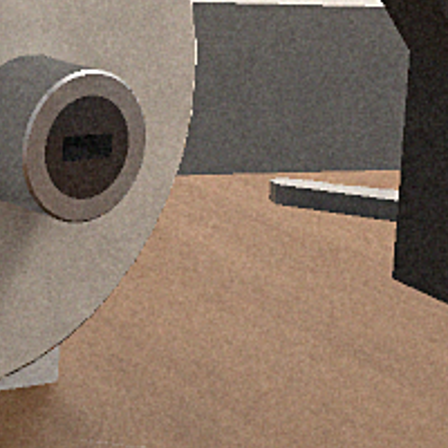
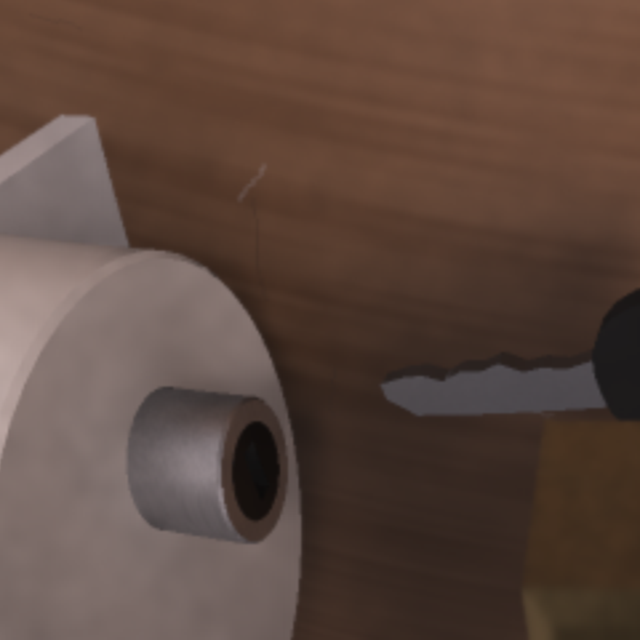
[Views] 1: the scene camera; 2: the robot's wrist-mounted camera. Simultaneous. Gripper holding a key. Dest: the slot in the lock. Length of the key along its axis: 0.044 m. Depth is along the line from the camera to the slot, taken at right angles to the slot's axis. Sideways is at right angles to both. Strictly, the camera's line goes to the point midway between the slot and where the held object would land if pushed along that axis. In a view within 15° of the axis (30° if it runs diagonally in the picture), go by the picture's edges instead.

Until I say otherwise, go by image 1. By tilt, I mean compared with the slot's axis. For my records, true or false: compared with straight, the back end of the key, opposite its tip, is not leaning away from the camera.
False
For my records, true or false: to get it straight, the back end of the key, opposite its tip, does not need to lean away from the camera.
True
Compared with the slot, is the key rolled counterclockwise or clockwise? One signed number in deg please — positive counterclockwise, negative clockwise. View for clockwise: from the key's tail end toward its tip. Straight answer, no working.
0
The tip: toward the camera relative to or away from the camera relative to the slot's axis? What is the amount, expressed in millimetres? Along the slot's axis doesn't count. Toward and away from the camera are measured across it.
away, 13 mm
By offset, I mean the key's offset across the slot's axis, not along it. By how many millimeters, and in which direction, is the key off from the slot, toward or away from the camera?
13 mm away from the camera
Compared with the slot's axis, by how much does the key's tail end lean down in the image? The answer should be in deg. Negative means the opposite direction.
-7
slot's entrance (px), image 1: (87, 147)
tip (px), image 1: (275, 188)
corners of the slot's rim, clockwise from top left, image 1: (63, 136), (112, 133), (110, 157), (61, 161)
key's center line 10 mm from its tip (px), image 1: (343, 198)
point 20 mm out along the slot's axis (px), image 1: (195, 179)
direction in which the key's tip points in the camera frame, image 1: [-0.63, -0.08, 0.77]
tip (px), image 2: (387, 385)
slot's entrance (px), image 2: (256, 471)
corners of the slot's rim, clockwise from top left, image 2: (252, 440), (269, 485), (260, 501), (243, 455)
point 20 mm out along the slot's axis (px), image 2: (415, 484)
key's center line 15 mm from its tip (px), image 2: (513, 381)
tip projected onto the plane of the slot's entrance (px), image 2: (233, 374)
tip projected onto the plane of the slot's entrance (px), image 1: (170, 158)
